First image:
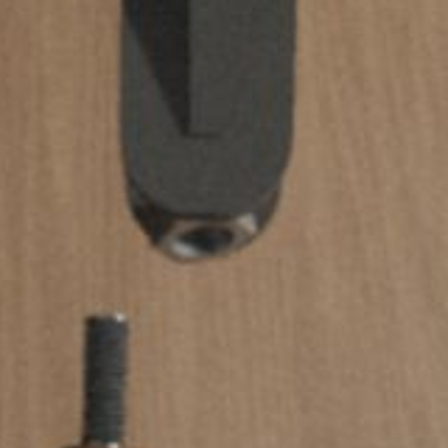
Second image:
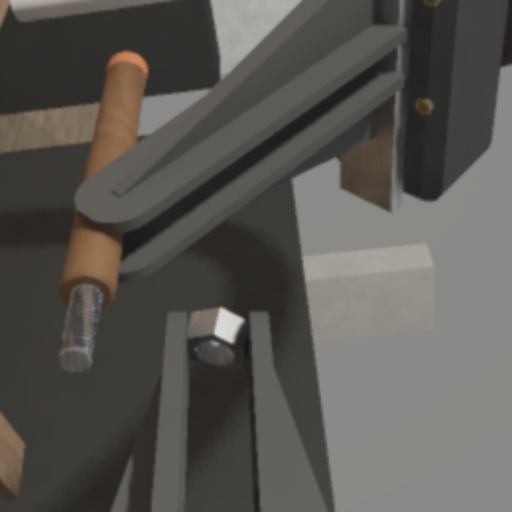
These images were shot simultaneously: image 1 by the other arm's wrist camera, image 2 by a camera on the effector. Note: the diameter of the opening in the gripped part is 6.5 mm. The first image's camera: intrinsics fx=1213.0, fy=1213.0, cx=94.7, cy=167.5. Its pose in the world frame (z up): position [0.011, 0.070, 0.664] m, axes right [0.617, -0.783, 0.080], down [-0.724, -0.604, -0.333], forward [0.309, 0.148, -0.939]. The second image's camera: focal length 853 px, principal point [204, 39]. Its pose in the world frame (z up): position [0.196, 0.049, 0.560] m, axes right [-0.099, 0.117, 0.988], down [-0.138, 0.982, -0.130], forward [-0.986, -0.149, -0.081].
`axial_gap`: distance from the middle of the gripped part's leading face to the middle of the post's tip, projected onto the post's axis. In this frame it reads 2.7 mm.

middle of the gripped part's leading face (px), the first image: [203, 241]
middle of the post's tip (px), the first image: [107, 318]
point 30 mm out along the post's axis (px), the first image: [116, 93]
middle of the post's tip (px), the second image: [74, 361]
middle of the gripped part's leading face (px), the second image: [221, 326]
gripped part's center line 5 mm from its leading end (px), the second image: [215, 353]
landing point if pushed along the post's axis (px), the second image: [221, 313]
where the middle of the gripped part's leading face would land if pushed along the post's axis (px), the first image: [203, 266]

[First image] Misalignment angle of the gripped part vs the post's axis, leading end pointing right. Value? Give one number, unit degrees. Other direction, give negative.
+10

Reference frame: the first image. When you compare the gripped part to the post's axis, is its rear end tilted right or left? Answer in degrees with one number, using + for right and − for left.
-10

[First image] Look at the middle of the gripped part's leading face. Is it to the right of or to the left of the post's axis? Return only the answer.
right

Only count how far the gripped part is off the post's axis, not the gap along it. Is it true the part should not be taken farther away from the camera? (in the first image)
No

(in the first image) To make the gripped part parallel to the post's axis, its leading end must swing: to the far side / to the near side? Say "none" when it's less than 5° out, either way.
far side

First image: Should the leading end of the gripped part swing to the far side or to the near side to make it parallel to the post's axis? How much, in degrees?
far side, 13°
